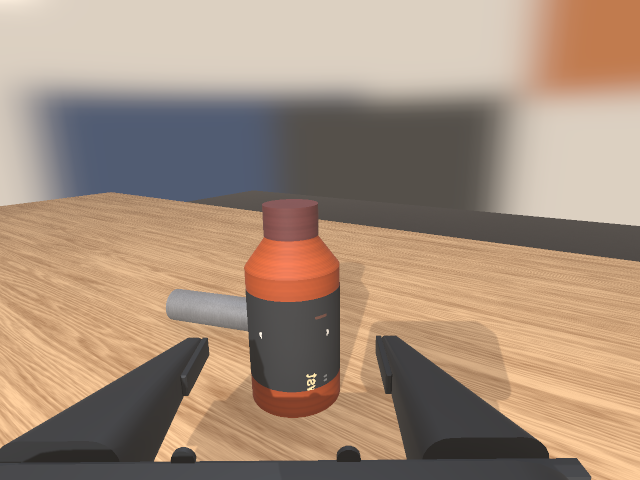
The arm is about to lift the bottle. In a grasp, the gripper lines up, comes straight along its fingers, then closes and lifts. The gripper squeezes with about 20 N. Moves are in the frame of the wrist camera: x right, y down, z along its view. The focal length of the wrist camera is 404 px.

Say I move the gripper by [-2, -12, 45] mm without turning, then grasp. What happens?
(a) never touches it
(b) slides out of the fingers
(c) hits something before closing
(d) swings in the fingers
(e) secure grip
b

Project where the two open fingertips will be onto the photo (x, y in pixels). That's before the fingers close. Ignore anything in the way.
[229, 297] and [357, 296]

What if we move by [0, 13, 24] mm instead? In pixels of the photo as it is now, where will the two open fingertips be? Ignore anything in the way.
[224, 359] and [367, 358]

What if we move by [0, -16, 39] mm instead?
[231, 290] and [364, 289]

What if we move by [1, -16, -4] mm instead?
[207, 304] and [378, 302]

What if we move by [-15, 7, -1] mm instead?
[167, 365] and [335, 363]
